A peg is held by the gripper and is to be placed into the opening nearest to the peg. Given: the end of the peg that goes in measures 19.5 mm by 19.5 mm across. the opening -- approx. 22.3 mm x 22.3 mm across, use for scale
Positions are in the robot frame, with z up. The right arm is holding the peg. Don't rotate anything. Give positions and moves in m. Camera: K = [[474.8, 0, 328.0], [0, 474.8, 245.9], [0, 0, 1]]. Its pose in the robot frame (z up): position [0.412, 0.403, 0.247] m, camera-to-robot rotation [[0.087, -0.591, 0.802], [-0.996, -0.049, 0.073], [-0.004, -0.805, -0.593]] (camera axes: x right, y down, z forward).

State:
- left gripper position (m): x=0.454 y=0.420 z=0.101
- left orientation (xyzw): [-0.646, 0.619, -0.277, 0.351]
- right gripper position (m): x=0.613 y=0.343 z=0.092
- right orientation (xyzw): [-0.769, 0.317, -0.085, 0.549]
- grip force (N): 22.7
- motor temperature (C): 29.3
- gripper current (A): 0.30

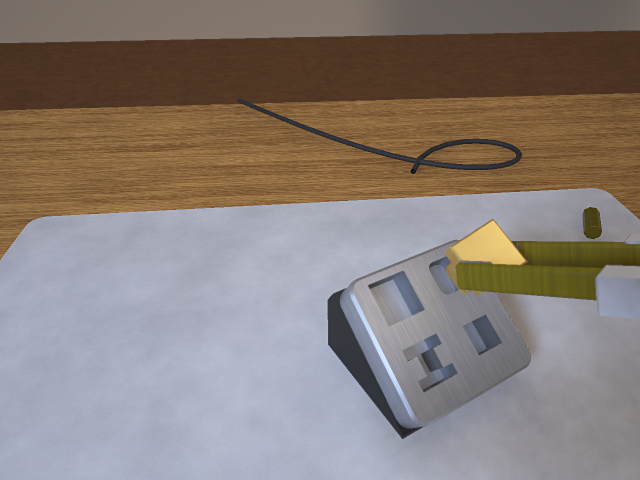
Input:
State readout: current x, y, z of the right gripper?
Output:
x=0.613 y=0.343 z=0.092
